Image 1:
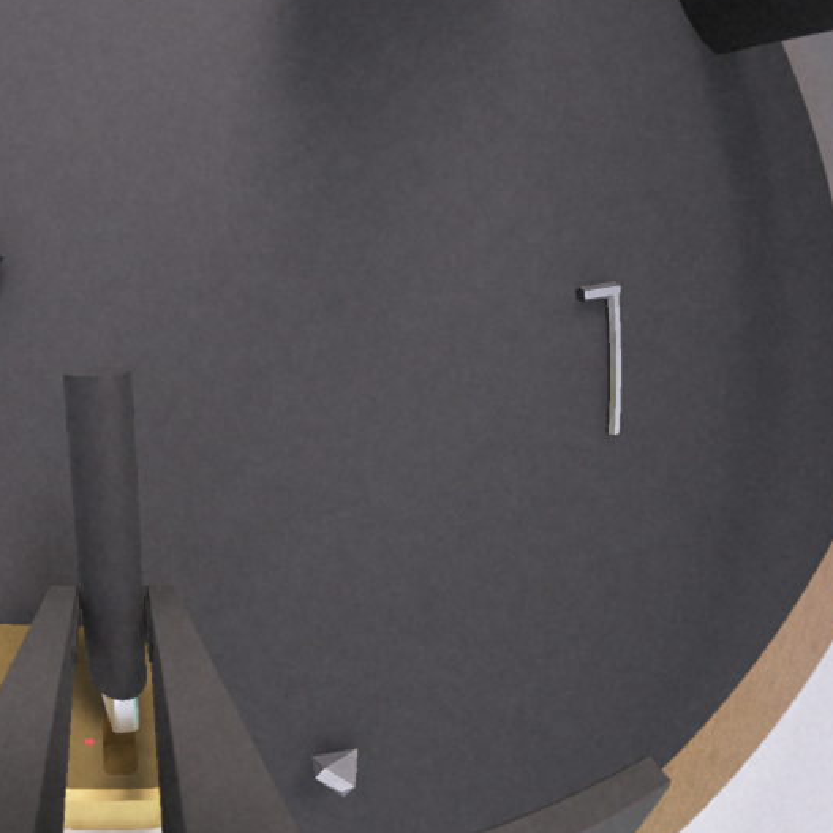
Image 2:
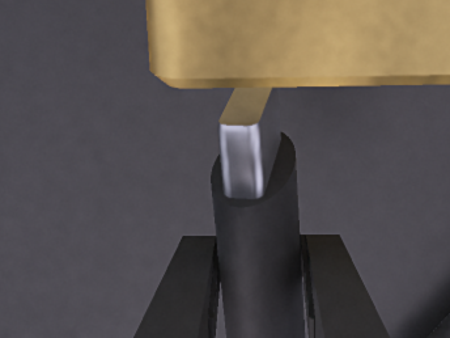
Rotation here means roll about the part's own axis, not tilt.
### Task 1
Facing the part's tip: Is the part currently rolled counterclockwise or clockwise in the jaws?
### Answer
Clockwise

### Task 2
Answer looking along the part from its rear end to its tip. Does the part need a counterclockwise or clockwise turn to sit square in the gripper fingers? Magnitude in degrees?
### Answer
Clockwise, 11°

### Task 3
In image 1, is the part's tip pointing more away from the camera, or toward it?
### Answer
Away
